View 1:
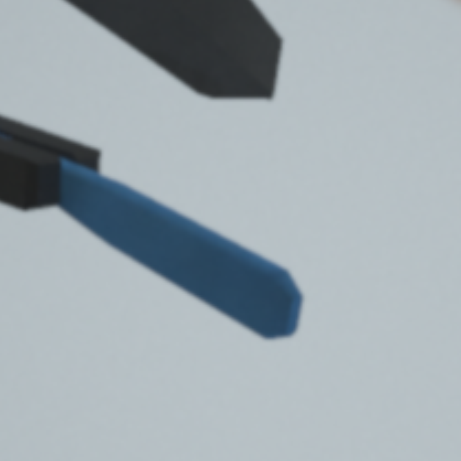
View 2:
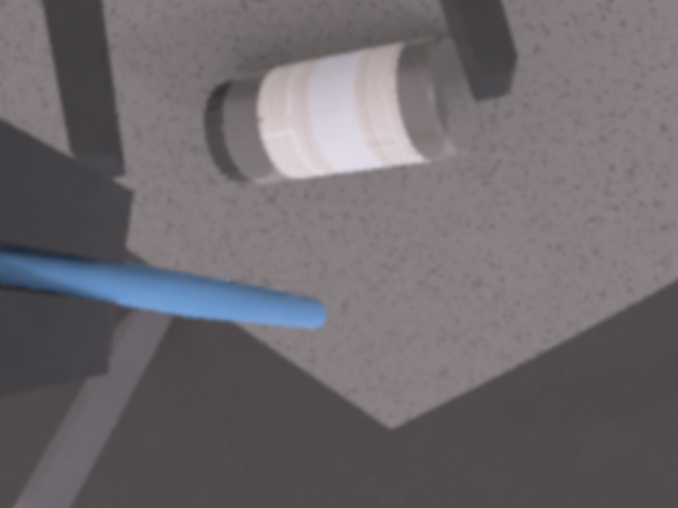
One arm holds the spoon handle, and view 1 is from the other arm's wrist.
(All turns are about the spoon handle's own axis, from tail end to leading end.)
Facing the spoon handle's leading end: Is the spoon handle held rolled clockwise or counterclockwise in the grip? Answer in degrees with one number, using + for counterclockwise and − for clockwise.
5
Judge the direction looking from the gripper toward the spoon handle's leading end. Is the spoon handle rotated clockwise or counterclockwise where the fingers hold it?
clockwise
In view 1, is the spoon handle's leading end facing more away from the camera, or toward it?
toward
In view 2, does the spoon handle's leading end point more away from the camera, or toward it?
away
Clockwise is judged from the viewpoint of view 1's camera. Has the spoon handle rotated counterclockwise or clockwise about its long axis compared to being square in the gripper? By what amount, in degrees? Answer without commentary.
counterclockwise, 5 deg
